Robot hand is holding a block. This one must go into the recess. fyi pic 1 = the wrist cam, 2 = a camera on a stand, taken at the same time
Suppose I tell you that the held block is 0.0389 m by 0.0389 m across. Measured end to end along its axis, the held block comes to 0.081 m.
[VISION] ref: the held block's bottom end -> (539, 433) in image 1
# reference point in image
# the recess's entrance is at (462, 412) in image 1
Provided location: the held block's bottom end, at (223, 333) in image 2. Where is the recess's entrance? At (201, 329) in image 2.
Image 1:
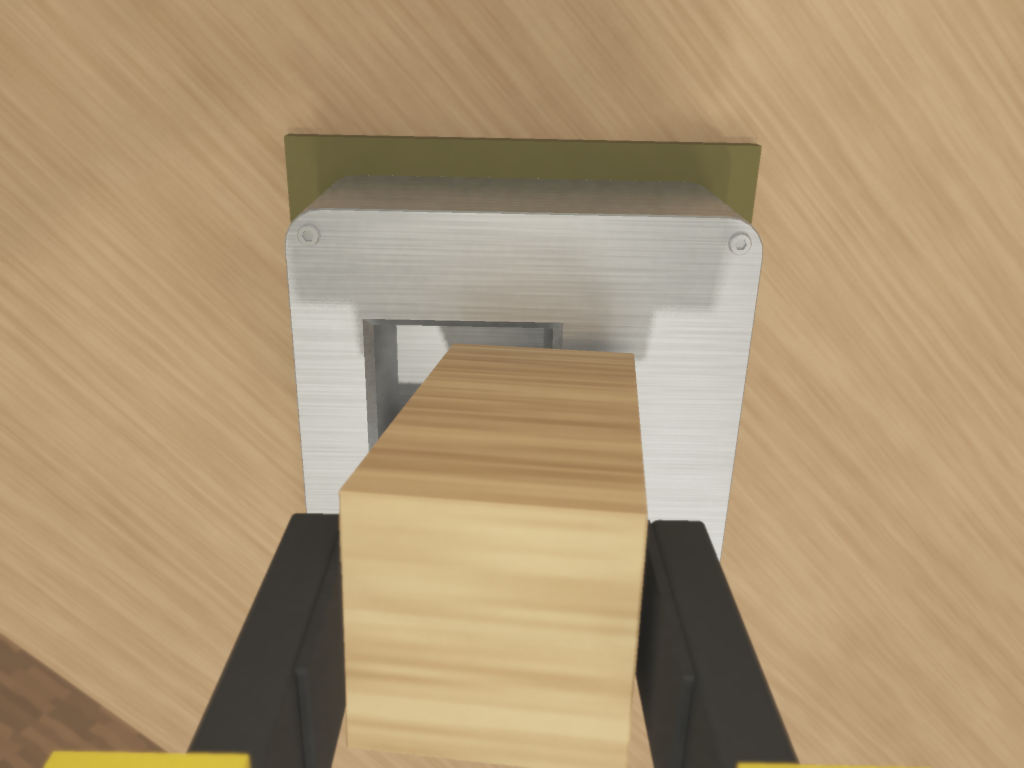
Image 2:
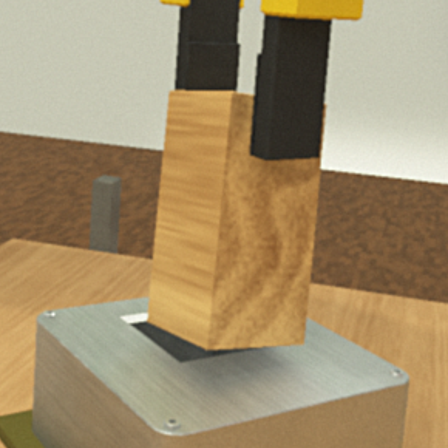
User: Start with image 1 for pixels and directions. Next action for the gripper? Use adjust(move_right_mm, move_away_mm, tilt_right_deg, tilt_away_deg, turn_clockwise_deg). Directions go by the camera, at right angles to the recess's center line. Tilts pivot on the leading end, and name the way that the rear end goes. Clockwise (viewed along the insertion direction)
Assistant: adjust(-17.2, -2.2, 7, 6, 0)
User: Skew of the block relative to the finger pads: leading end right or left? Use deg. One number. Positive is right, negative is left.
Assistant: +7
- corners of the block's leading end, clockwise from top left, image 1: (453, 342), (634, 353), (622, 520), (452, 507)
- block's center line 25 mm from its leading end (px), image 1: (528, 476)
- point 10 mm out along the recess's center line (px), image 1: (460, 431)
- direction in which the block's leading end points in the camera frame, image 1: [0.12, -0.28, 0.95]
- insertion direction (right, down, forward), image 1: [0.00, -0.38, 0.92]
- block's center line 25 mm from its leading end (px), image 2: (230, 260)
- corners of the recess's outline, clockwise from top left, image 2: (127, 318), (217, 304), (278, 342), (182, 359)
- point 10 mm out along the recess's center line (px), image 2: (203, 303)
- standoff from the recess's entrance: 5.5 mm
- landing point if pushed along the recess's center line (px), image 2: (222, 348)
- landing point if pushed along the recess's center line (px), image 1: (538, 422)
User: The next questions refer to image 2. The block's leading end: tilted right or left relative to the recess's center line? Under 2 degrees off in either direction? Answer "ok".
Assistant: ok
